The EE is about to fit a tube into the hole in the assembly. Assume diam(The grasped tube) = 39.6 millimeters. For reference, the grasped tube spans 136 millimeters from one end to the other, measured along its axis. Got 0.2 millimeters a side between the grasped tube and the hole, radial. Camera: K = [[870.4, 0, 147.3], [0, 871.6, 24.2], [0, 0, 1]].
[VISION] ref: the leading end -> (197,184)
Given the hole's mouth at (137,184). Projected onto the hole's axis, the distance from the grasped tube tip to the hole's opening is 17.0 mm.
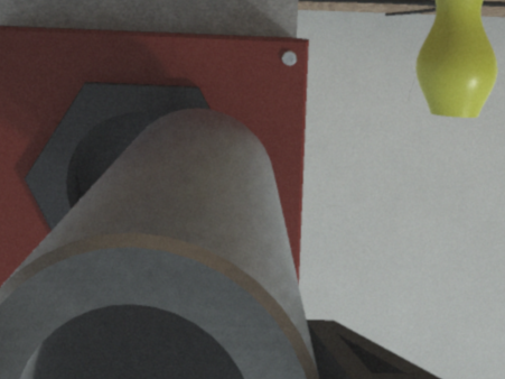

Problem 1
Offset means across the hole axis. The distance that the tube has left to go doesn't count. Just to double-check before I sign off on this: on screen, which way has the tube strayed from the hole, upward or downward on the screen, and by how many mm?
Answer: Upward, 3 mm
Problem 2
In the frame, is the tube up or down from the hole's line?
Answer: It's up from the line in the frame.
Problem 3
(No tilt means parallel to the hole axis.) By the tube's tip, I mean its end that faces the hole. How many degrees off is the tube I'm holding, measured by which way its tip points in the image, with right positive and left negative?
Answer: 4°
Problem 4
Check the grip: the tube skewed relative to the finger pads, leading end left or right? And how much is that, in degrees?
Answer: 6 deg right
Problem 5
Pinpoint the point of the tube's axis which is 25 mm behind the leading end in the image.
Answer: (192,204)
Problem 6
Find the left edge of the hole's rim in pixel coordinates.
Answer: (66,183)
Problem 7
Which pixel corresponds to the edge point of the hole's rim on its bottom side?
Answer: (137,255)
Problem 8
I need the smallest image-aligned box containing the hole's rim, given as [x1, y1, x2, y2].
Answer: [66, 112, 208, 255]
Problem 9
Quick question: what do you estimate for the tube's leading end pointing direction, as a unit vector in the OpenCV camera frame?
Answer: [0.11, 0.00, 0.99]
